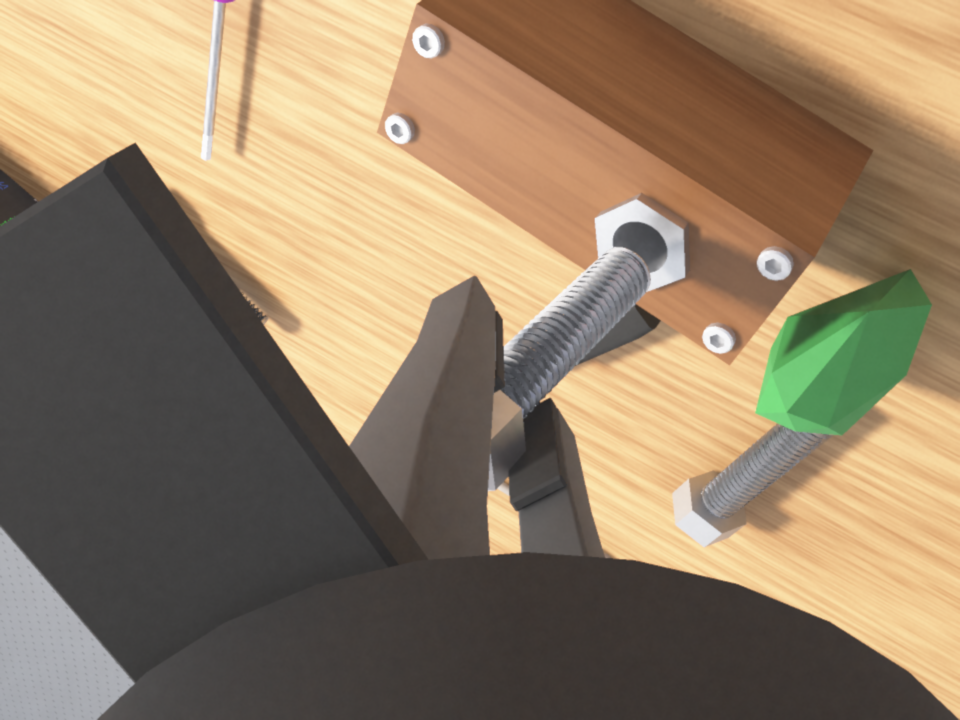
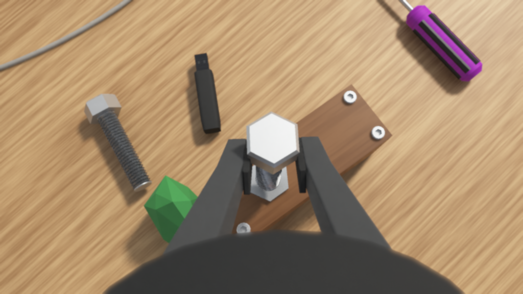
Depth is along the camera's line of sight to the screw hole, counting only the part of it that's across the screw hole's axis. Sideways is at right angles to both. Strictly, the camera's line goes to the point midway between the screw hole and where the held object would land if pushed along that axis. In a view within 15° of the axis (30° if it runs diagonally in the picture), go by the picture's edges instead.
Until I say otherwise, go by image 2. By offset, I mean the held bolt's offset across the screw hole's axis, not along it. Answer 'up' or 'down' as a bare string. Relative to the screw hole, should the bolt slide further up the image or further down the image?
up

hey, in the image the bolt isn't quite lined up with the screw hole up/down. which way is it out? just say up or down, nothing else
down

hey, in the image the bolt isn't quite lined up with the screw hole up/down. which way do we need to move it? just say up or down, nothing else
up

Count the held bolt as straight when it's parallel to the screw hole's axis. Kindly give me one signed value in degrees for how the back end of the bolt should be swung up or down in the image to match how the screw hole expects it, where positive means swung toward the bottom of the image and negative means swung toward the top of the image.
+6.2°

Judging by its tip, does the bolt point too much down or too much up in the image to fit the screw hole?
down

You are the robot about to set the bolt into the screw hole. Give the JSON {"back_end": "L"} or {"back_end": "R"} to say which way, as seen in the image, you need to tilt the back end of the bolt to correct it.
{"back_end": "L"}

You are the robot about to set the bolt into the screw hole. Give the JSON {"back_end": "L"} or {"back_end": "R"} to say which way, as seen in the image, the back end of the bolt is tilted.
{"back_end": "R"}

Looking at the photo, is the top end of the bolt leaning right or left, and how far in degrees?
Right, 2.5°
